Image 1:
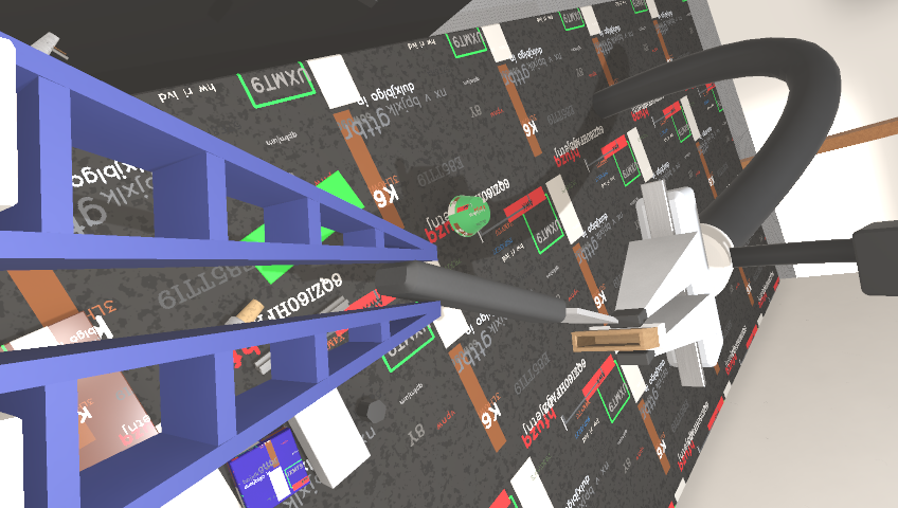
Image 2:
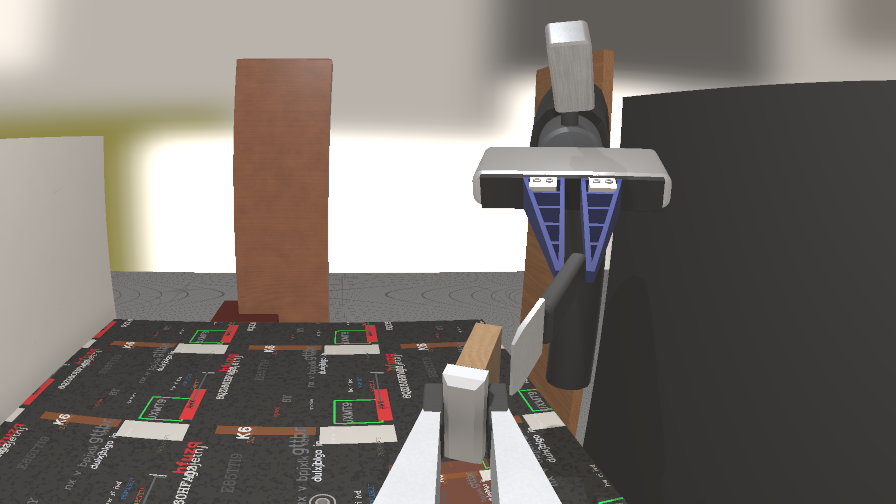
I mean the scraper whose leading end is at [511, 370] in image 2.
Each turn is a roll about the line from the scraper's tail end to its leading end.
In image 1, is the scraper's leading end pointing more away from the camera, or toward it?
away
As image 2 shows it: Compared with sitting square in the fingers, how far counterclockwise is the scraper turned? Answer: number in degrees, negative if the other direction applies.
-1
